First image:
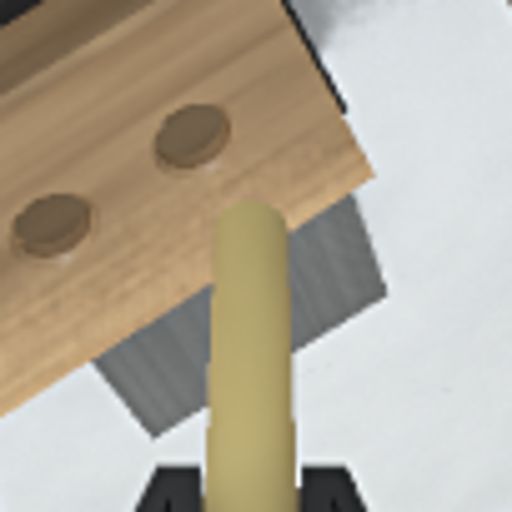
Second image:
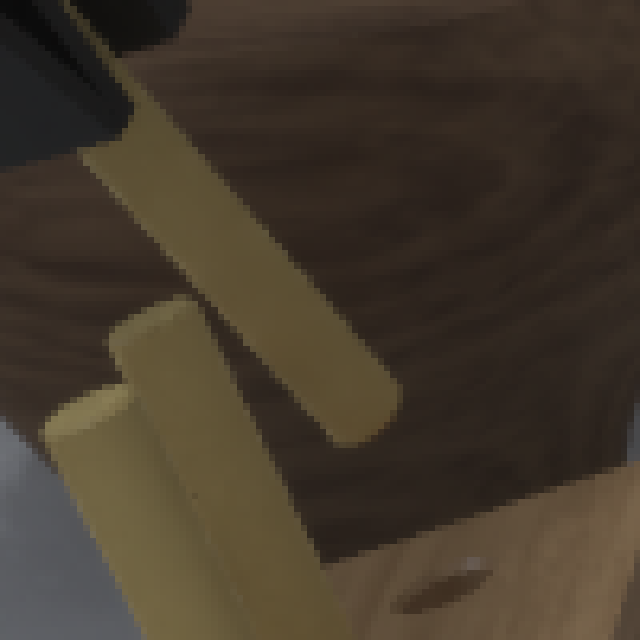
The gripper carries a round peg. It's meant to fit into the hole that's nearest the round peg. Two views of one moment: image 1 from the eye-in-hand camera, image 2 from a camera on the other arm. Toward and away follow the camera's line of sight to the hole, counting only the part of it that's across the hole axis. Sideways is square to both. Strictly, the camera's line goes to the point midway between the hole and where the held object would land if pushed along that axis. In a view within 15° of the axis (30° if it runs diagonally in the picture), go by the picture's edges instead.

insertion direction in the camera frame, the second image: [0.36, 0.80, 0.47]
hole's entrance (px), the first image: (196, 140)
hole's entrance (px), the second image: (445, 585)
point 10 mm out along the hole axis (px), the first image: (224, 187)
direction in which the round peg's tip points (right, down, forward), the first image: [0.00, -0.45, 0.90]
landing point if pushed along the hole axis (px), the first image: (198, 140)
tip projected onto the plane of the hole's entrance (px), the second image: (446, 583)
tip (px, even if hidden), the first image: (251, 227)
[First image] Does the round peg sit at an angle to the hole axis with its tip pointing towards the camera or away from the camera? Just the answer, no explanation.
away
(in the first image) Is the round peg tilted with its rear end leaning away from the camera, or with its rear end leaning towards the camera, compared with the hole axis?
towards
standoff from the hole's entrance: 18.0 mm
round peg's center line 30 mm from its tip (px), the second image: (169, 188)
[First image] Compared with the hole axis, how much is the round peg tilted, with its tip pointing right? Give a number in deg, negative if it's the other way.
+19
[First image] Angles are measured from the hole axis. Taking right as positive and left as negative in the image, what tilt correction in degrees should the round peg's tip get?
-19°
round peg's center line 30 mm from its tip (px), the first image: (251, 430)
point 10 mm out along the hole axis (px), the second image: (403, 492)
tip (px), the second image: (369, 416)
